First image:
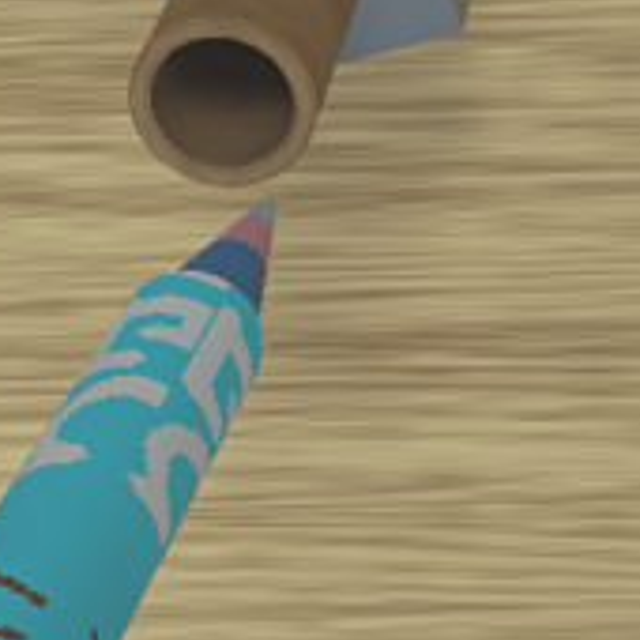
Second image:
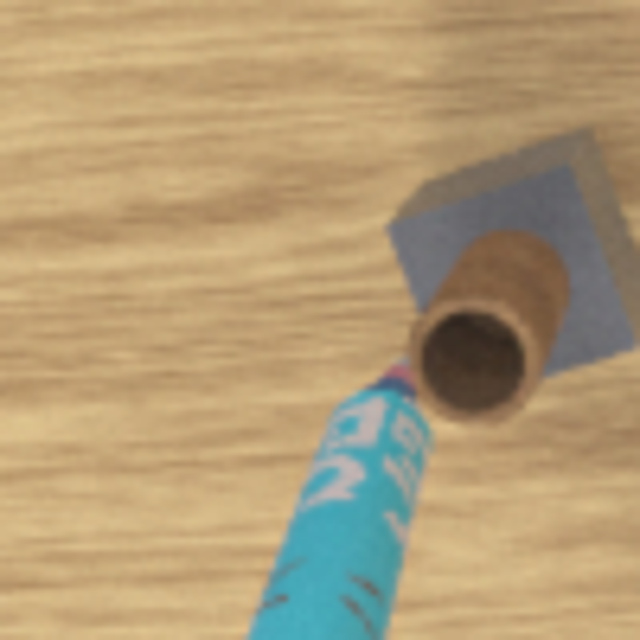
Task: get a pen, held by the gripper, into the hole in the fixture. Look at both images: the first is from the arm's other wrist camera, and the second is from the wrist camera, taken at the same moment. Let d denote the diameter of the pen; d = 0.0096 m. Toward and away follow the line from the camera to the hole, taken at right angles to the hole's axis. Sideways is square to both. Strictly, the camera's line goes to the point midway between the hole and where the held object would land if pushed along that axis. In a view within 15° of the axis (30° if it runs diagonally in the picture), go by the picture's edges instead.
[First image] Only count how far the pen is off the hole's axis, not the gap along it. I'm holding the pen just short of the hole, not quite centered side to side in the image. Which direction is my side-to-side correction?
Leftward.
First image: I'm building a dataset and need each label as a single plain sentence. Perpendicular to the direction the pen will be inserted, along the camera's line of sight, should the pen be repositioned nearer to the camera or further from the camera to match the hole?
It should be repositioned nearer to the camera.
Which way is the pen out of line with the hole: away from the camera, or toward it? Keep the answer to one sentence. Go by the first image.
It is out of line away from the camera.
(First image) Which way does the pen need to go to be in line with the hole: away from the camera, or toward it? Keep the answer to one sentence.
It needs to go toward the camera.
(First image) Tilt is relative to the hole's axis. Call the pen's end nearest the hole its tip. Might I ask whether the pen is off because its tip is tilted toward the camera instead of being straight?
No
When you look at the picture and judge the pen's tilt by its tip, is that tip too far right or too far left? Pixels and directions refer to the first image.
The tip is too far right.
